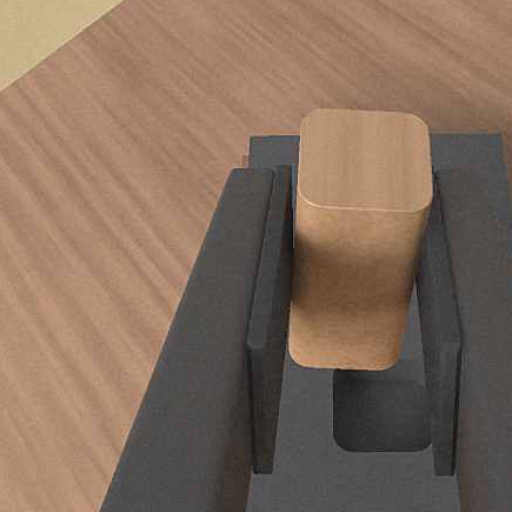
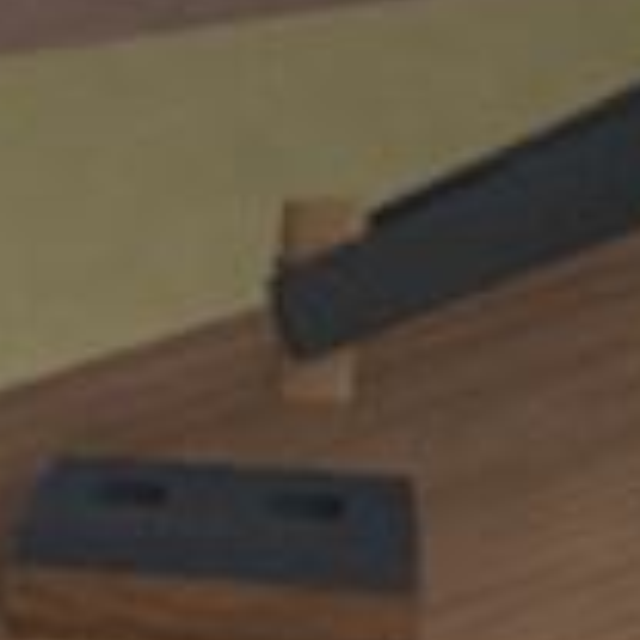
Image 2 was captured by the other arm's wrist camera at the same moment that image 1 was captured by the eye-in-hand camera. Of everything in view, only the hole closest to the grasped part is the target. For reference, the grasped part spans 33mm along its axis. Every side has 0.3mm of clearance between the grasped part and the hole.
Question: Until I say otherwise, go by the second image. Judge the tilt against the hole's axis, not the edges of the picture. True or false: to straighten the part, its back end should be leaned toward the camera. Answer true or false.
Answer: true

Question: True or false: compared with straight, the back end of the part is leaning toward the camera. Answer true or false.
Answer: false

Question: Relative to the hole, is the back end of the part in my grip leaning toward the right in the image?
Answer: No

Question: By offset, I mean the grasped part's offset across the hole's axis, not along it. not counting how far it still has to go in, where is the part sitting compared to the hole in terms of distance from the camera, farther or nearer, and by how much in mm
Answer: nearer, 5.5 mm

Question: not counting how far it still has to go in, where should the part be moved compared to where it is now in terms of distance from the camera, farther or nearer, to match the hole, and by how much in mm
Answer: farther, 5.5 mm

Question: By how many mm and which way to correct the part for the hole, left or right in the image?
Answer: 0.9 mm right
